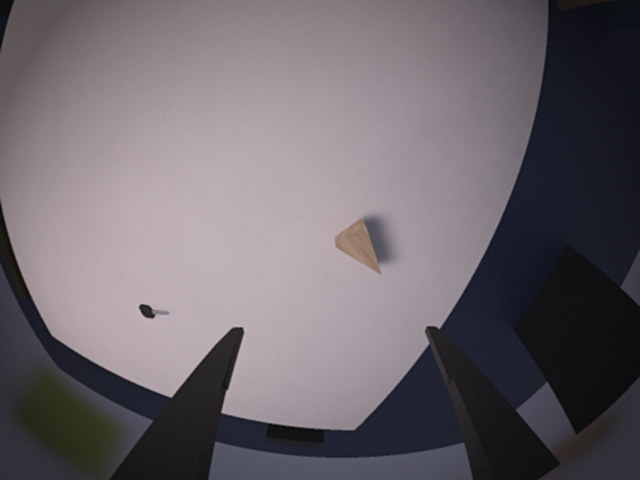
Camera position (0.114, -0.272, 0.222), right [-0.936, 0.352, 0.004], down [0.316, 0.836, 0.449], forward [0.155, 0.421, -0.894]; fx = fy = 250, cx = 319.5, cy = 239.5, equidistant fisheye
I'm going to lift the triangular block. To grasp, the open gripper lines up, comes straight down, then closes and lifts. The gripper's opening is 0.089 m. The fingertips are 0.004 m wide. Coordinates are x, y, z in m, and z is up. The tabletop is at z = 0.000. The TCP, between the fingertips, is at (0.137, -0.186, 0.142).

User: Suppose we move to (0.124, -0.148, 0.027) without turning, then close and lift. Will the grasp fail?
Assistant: Yes.
